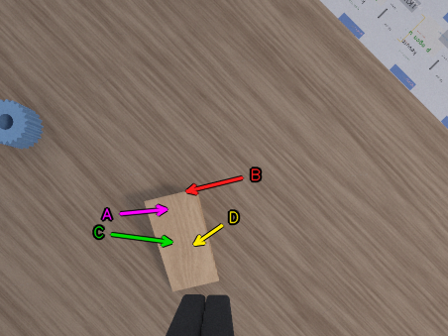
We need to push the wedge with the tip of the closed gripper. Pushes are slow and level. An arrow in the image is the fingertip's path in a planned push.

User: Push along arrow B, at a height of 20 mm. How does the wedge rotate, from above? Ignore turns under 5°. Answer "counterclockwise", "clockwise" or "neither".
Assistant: counterclockwise

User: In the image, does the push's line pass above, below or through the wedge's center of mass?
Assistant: Above it

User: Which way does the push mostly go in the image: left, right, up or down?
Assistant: left

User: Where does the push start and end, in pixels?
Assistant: From [241, 178] to [187, 191]
